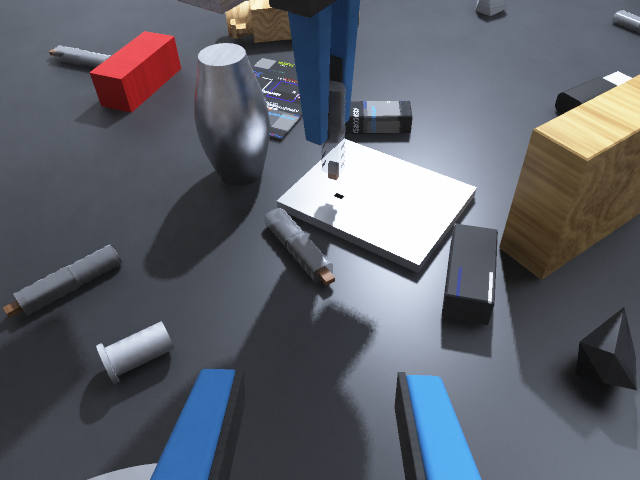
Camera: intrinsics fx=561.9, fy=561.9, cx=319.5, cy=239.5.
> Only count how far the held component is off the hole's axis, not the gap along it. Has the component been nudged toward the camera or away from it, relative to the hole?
Away from it

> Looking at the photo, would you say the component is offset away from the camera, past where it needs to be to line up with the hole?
Yes

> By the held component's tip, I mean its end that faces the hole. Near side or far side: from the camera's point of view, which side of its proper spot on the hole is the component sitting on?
Far side

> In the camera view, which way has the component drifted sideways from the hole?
To the left

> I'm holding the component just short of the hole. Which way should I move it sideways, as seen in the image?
Right.
